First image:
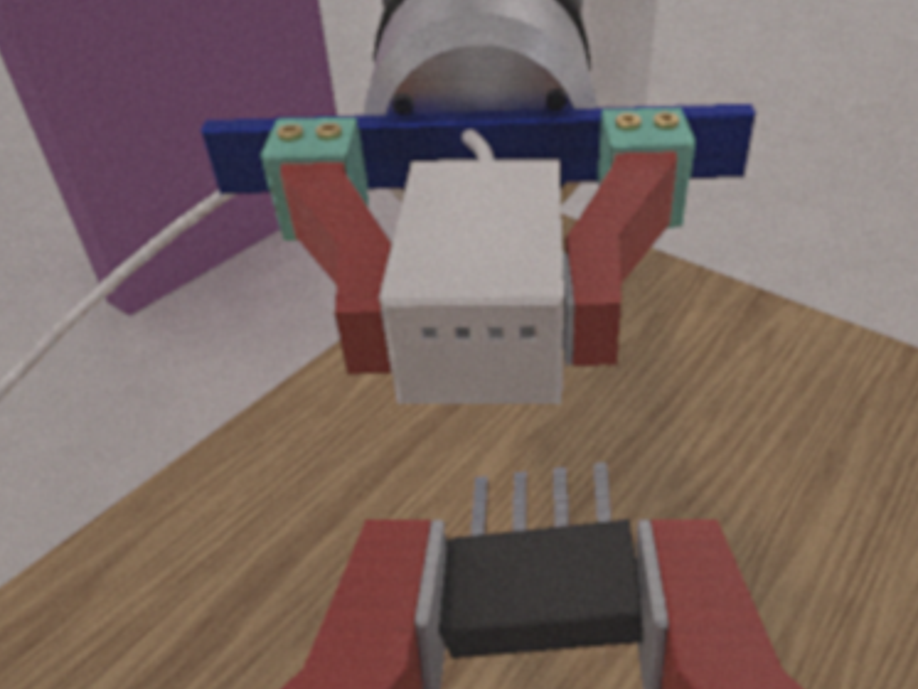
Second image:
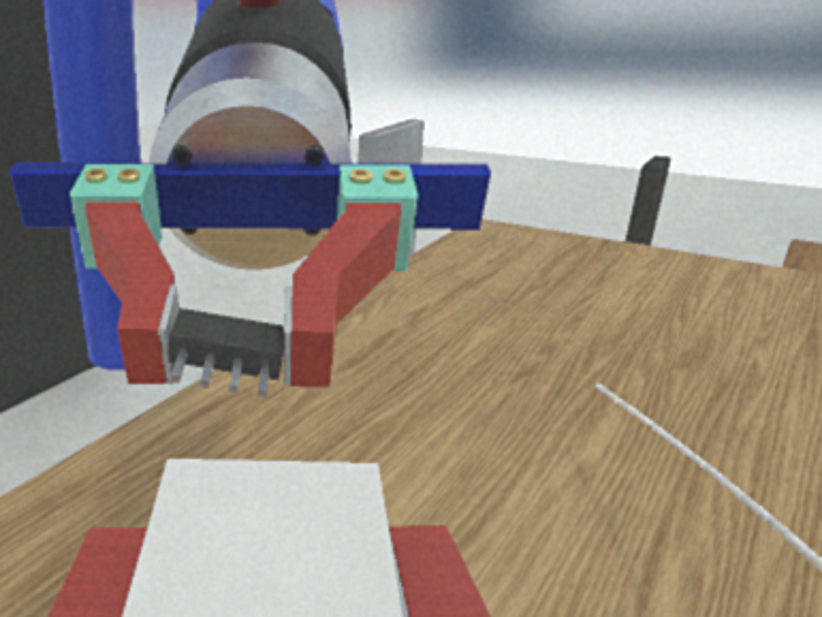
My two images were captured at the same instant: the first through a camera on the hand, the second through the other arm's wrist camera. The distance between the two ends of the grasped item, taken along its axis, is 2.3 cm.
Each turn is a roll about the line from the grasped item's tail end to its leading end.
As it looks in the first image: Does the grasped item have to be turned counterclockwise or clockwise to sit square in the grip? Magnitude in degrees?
9.9° clockwise
